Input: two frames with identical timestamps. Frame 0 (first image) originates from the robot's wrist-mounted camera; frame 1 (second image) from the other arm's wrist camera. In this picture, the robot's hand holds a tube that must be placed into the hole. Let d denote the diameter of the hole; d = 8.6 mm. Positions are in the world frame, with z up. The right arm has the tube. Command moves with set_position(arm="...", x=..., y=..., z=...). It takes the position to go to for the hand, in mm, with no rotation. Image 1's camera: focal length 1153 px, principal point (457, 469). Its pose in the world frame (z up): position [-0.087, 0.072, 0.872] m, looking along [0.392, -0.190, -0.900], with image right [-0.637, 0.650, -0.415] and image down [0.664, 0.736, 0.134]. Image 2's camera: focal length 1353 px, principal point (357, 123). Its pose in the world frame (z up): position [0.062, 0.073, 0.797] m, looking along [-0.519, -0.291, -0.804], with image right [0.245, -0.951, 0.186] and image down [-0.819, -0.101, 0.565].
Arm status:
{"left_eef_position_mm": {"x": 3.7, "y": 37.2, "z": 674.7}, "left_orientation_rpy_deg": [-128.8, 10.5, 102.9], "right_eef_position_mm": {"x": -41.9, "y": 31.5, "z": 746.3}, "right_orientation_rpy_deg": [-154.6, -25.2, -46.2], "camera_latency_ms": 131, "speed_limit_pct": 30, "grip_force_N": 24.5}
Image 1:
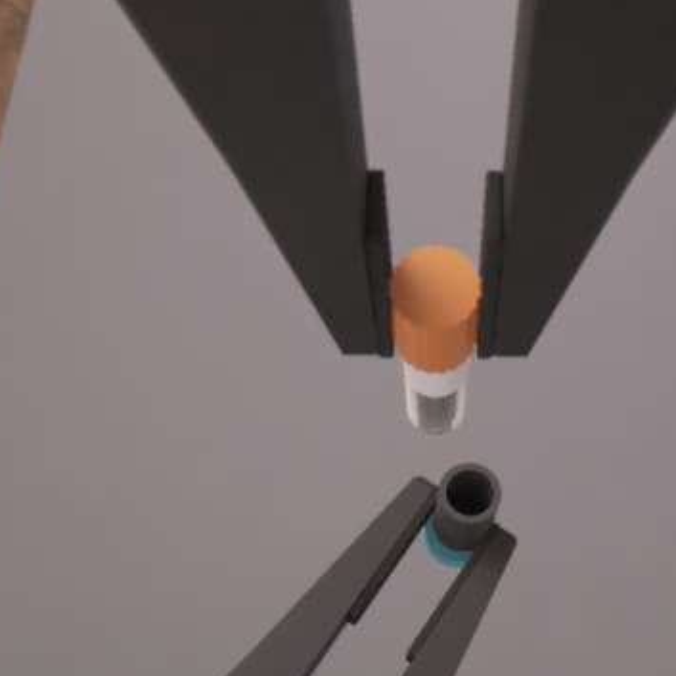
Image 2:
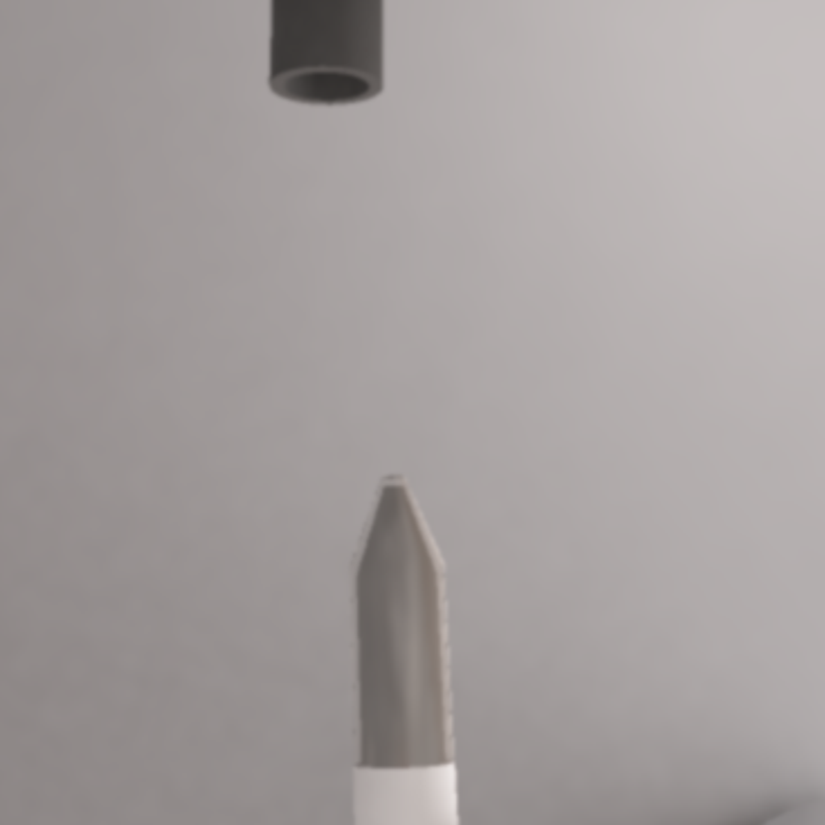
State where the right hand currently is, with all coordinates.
{"x": -41.9, "y": 31.5, "z": 746.3}
